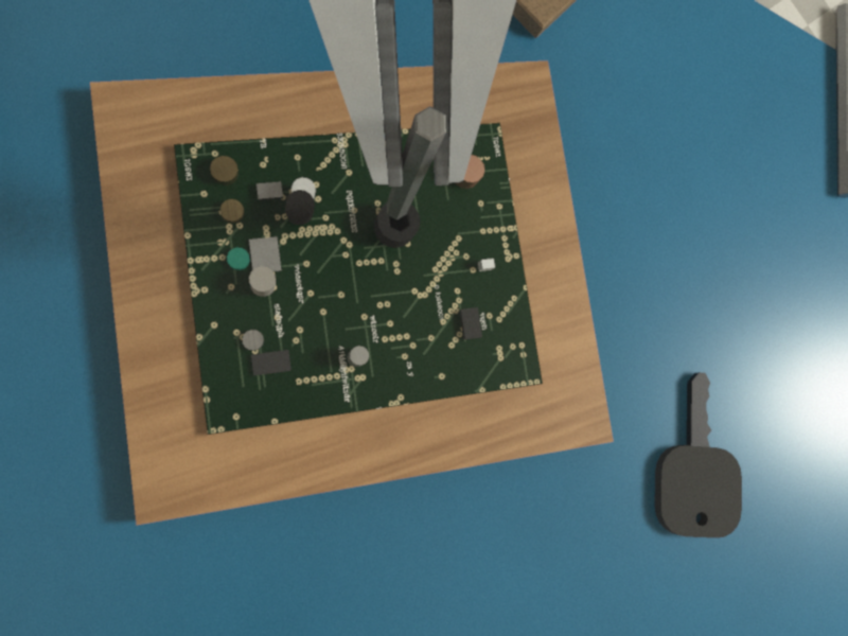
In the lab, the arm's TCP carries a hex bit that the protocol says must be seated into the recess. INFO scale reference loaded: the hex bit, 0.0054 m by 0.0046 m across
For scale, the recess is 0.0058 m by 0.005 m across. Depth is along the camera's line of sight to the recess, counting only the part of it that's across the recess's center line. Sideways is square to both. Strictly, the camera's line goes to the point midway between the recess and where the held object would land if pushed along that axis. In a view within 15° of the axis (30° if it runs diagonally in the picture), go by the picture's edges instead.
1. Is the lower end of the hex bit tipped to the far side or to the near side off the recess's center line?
Far side

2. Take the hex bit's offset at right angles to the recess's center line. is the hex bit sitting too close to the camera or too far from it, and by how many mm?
too close to the camera, 2.6 mm

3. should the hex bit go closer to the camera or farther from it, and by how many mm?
farther from the camera, 2.6 mm

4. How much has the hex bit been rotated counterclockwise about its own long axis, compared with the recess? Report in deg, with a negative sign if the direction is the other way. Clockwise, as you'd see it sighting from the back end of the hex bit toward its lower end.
-6
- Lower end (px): (396, 209)
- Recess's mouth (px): (399, 220)
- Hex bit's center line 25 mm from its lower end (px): (405, 186)
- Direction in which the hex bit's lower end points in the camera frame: [-0.11, 0.04, 0.99]
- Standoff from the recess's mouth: 14.3 mm
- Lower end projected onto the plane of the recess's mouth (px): (387, 224)
